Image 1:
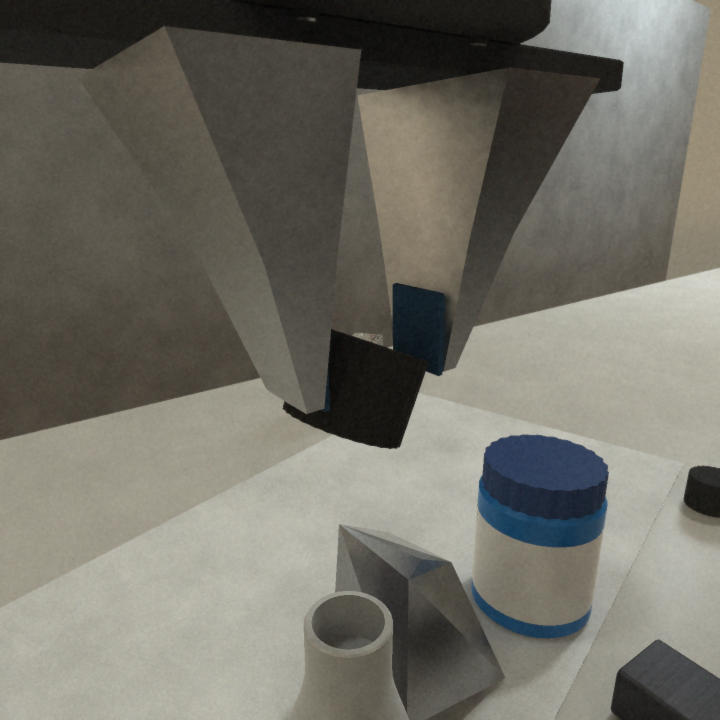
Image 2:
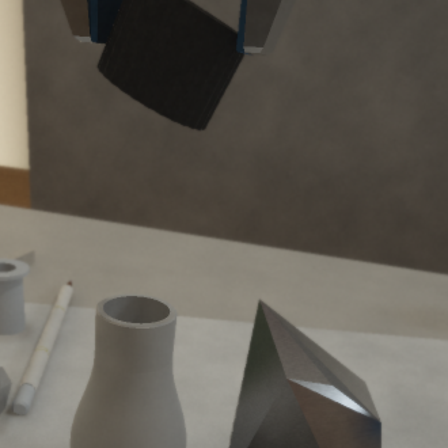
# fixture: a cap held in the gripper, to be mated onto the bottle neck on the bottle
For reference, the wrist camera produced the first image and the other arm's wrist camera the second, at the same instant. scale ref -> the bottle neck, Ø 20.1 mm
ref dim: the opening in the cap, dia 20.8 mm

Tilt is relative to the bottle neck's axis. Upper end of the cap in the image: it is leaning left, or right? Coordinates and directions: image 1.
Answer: right

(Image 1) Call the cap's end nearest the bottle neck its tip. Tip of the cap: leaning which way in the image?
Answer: Left

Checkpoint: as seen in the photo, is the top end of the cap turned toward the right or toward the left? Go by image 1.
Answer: right

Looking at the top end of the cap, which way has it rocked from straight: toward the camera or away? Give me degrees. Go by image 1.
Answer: Away from the camera, 15°

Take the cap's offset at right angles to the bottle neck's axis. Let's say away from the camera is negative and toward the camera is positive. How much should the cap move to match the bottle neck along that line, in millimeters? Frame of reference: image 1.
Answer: +1.8 mm

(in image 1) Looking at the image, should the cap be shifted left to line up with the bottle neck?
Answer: No
